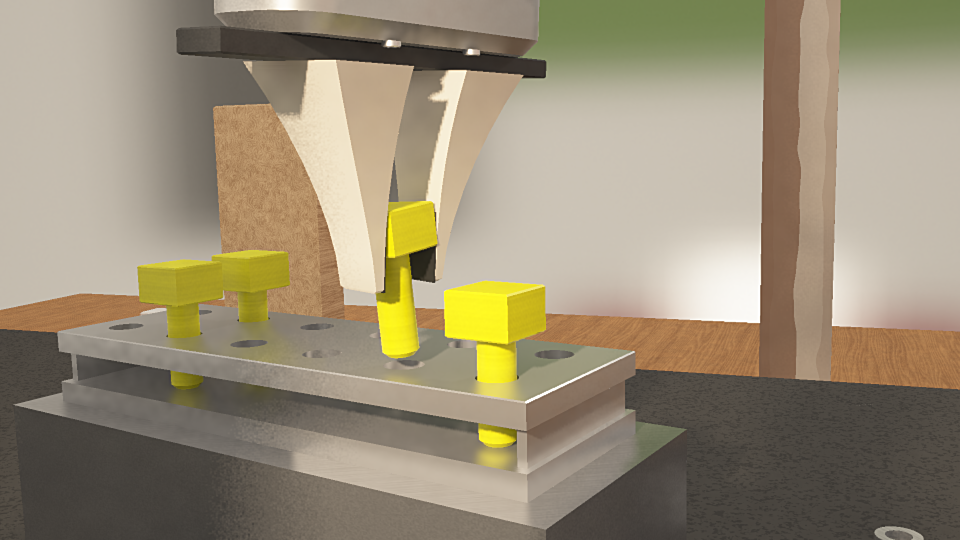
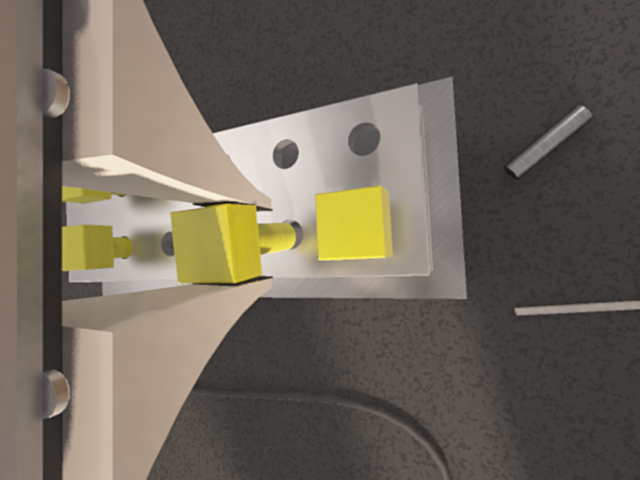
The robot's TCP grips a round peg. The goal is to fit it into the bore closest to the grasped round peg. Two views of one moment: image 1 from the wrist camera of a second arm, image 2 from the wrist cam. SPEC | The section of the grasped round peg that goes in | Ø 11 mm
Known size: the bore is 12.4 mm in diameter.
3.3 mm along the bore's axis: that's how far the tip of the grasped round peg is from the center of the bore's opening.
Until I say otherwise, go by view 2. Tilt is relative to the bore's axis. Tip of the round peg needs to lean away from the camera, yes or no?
Yes
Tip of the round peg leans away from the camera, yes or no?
No
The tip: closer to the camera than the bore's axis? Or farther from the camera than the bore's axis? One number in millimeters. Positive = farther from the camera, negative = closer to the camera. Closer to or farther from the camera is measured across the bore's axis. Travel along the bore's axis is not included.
0.1
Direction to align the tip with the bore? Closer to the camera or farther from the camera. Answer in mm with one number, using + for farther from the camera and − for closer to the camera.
-0.1
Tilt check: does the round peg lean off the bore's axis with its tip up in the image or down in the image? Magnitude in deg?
Up, 4.8°
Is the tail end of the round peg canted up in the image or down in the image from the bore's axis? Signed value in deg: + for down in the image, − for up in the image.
4.8
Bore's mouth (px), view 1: (403, 364)
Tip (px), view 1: (401, 354)
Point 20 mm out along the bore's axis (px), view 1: (401, 298)
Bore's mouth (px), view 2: (289, 234)
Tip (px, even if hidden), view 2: (285, 236)
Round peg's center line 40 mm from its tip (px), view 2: (211, 244)
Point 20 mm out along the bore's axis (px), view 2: (262, 232)
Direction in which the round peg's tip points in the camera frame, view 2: [0.41, -0.08, 0.91]
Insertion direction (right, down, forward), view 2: [0.38, 0.00, 0.92]
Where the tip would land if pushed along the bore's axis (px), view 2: (289, 236)
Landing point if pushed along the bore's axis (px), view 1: (401, 365)
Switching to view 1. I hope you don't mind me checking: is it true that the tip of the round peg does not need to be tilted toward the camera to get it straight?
No
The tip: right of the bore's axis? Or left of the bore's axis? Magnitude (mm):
Left, 0.6 mm
